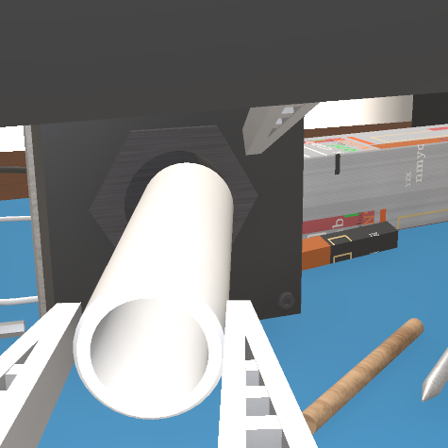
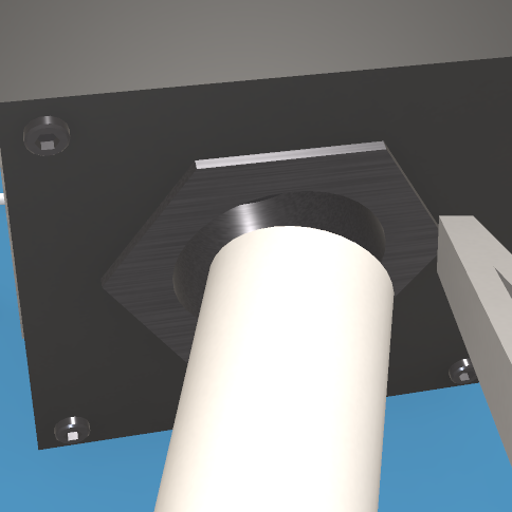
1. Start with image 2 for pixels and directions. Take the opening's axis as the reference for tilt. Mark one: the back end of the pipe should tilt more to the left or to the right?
right
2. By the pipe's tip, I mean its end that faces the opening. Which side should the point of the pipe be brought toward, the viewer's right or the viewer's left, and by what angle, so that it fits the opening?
The viewer's left, 19°
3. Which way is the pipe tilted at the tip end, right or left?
Right
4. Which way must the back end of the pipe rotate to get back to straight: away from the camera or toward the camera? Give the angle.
Away from the camera, 6°
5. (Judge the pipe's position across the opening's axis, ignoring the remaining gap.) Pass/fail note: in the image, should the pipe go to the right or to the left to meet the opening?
To the left
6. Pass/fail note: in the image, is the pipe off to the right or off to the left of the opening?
Off to the right
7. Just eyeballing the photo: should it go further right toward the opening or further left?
It should go further left.
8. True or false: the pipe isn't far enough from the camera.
False
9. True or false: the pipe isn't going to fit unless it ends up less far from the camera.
True
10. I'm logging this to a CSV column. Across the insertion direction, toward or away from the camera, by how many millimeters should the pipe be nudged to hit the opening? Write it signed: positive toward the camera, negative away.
0.7
